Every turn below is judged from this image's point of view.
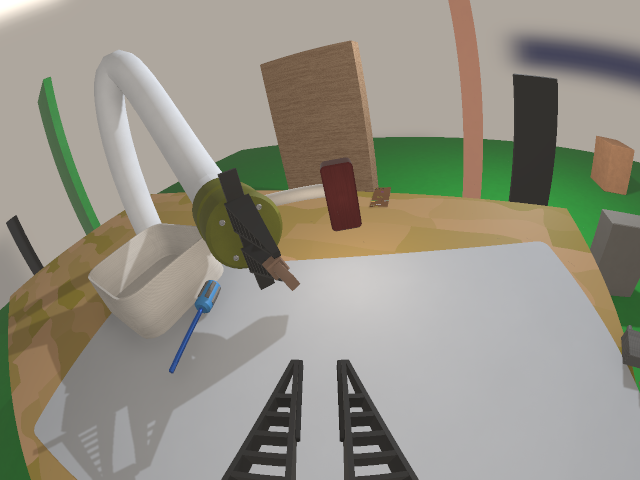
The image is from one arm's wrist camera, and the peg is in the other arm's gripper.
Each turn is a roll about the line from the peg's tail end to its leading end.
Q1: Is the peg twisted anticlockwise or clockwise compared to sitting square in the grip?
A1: anticlockwise
